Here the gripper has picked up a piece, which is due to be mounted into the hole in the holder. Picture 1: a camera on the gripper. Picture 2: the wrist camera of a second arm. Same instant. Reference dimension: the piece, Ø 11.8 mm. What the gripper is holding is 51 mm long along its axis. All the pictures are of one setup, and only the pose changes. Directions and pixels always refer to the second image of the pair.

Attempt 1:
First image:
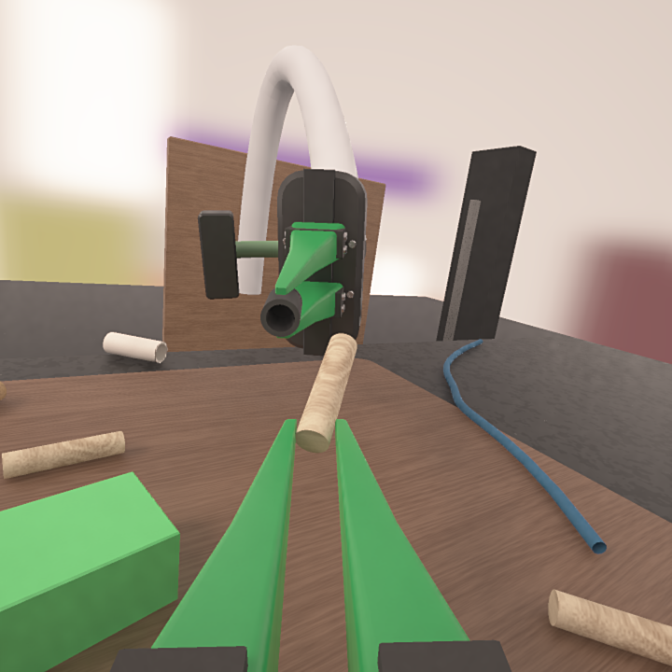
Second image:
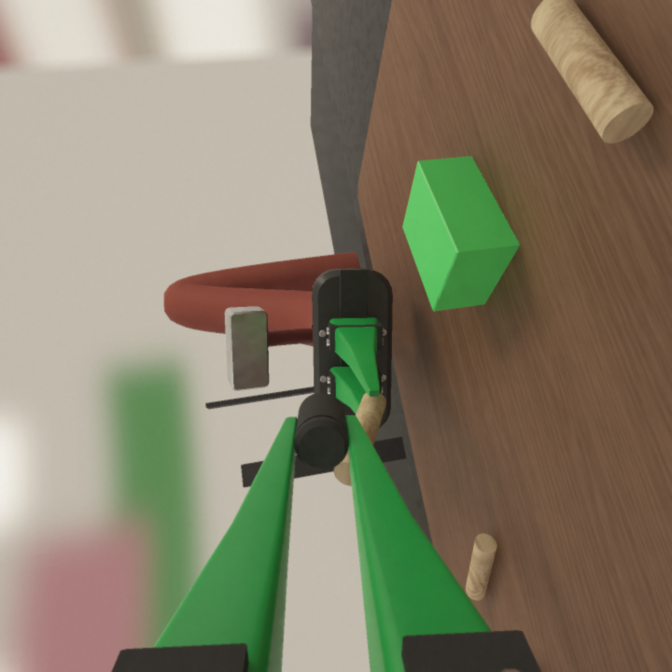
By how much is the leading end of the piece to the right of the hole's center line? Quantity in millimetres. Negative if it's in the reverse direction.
8
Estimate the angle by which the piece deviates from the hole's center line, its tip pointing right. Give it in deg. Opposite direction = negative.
-19.8
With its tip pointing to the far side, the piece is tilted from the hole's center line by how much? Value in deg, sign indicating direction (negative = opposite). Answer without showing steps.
13.8

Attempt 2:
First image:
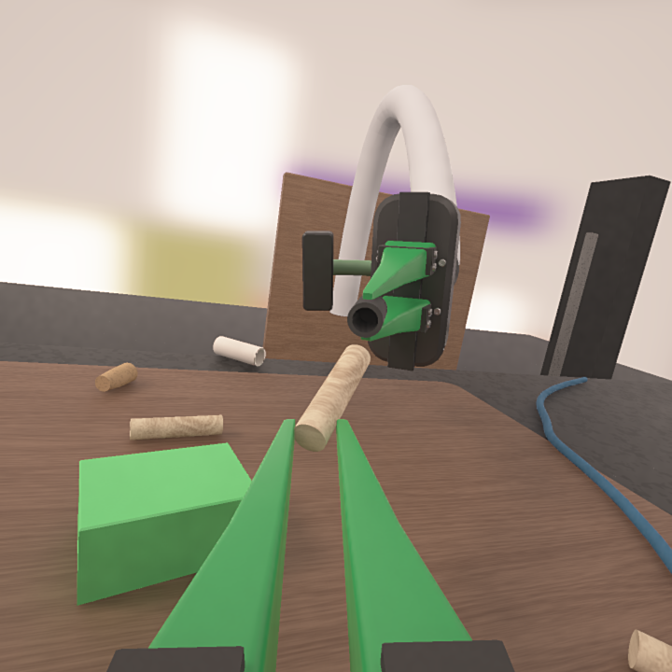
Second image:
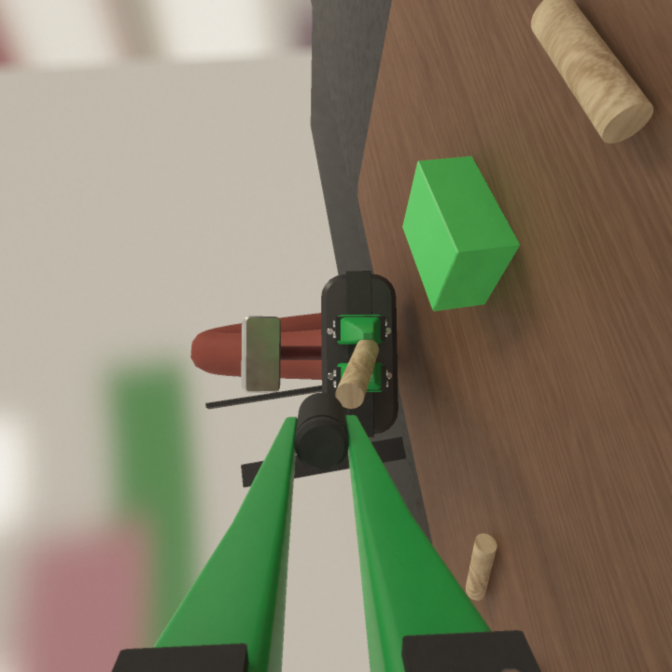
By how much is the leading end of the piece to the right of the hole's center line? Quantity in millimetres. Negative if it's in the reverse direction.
12
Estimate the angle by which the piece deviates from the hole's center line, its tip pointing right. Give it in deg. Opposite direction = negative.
-15.7
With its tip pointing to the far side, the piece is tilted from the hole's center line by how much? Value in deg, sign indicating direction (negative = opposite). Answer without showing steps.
8.0
